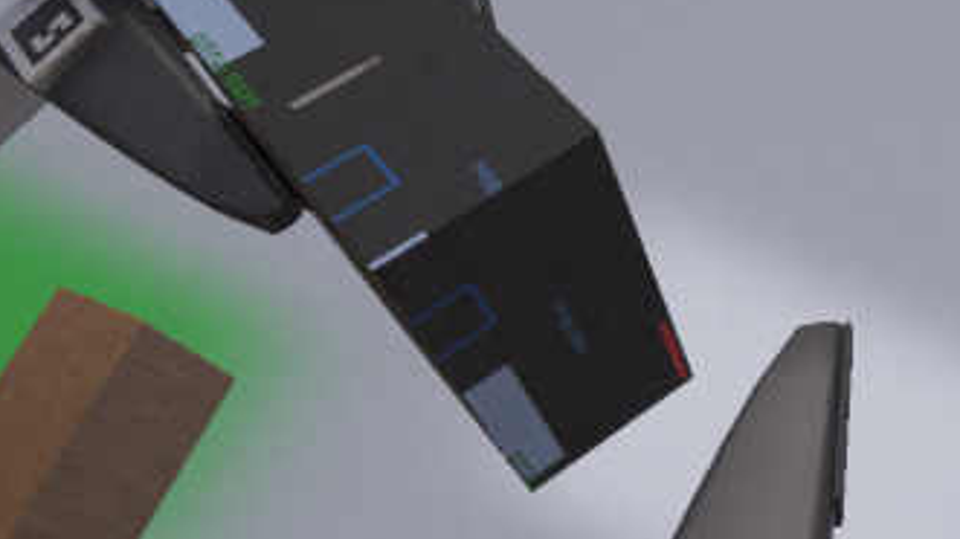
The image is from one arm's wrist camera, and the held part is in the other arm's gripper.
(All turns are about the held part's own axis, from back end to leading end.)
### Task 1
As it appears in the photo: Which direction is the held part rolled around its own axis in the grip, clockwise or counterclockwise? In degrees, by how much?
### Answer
Clockwise, 16.4 degrees

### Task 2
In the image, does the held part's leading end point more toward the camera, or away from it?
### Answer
Toward

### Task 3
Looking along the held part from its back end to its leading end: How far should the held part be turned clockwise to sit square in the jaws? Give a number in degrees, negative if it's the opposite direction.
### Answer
16.4
